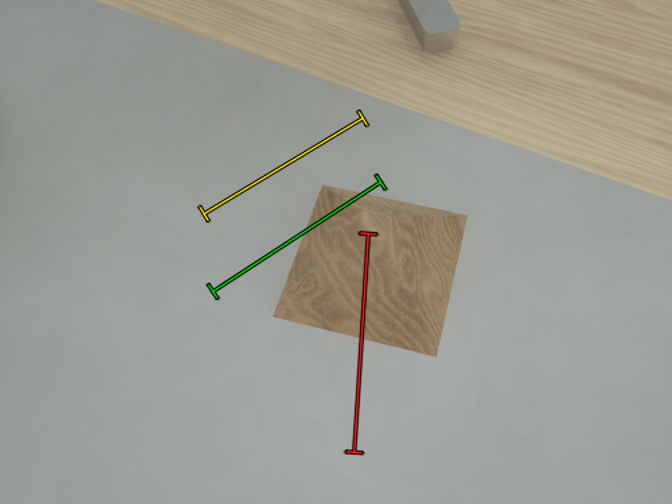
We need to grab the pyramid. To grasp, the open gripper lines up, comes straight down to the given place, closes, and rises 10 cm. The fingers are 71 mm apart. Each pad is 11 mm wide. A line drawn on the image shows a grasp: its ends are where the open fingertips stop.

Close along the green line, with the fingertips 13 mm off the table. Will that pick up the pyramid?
No
